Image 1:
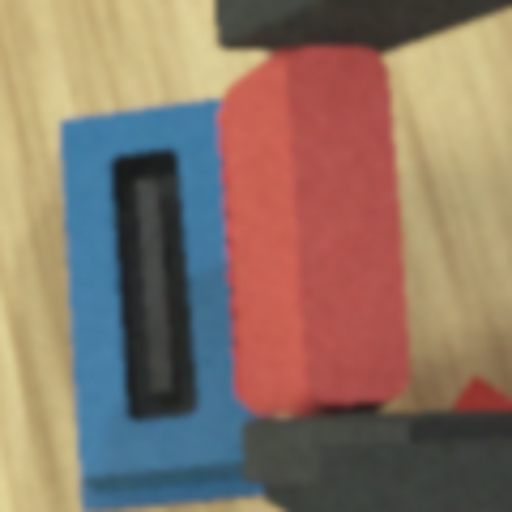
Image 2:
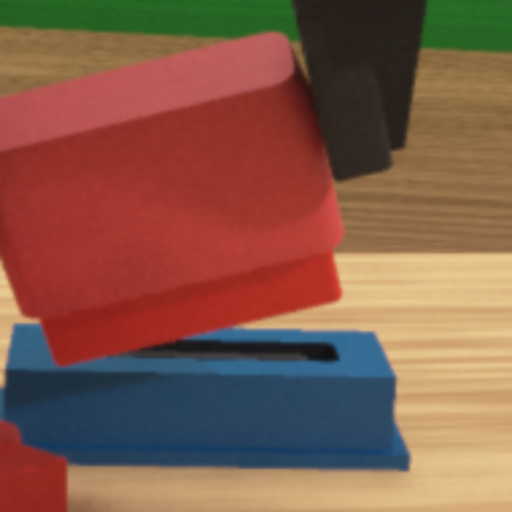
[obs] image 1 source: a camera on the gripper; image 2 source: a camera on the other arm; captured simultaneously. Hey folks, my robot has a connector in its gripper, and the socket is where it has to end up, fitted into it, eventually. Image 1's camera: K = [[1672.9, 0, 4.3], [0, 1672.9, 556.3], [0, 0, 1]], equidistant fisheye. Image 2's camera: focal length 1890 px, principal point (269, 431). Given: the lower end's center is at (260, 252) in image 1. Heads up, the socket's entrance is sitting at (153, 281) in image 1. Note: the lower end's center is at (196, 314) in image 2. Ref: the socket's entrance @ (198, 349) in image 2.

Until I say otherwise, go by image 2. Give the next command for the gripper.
Tilt the connector's top 14.8° to the right and 23.1° further from the camera, pivoting on its lower end. Shift the connector 14 mm further from the camera. Then guide it straight in.
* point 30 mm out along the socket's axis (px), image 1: (101, 184)
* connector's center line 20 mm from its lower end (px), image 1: (316, 233)
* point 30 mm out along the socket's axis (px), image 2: (207, 105)
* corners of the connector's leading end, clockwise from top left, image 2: (53, 327), (335, 261), (344, 301), (55, 369)
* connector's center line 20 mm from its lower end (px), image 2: (153, 172)
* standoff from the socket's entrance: 8 mm
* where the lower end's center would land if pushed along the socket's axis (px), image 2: (194, 382)
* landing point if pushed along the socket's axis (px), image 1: (268, 276)
